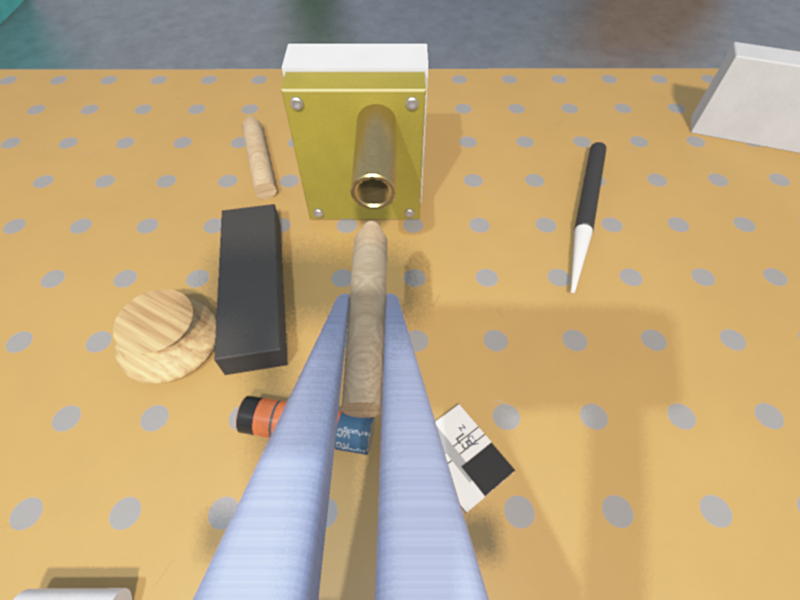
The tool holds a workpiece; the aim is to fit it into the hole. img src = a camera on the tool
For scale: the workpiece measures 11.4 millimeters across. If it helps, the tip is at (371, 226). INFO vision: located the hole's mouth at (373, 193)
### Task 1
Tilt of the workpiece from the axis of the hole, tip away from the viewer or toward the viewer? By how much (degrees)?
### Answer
Toward, 0.3°
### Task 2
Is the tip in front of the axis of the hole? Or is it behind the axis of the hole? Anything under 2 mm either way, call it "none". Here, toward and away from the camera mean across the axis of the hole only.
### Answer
none
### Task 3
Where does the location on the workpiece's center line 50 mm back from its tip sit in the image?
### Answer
(365, 353)
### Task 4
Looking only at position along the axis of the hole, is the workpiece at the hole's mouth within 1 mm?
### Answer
No
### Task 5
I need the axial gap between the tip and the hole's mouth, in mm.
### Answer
16.7 mm
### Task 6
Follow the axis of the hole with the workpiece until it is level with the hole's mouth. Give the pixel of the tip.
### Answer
(373, 193)
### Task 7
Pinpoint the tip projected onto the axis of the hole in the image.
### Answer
(371, 226)
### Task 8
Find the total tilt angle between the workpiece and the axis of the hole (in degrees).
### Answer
0.3°
